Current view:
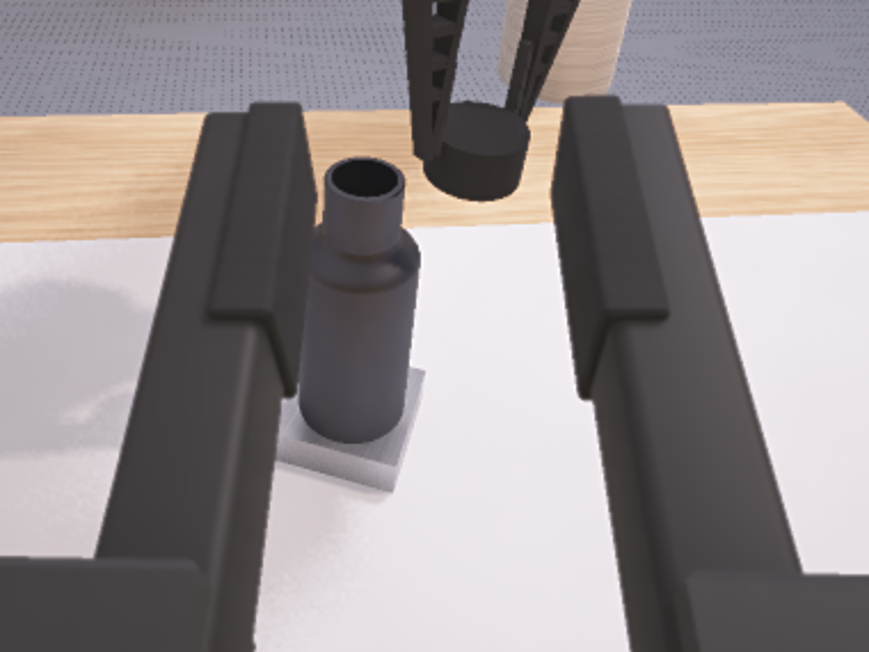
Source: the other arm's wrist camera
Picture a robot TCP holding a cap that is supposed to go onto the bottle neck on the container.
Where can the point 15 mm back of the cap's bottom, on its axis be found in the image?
(479, 128)

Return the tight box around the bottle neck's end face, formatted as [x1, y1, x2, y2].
[325, 156, 403, 200]

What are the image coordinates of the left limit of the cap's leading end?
(422, 166)

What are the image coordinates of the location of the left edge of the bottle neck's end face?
(326, 173)

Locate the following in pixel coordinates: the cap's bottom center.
(471, 172)

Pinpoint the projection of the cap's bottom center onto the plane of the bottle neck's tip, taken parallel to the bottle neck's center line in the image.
(470, 174)

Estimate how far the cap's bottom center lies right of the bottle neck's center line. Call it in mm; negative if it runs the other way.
30

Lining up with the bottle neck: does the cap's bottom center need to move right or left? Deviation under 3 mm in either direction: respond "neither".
Left

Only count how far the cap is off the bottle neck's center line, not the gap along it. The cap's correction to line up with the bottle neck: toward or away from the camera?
Toward

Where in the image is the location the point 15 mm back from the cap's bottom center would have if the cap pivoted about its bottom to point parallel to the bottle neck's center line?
(477, 127)

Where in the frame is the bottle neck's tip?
(364, 177)

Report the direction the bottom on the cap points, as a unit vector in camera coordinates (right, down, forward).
[-0.09, 0.81, 0.58]

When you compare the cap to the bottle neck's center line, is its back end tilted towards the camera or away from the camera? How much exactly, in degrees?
Towards, 1.2 deg
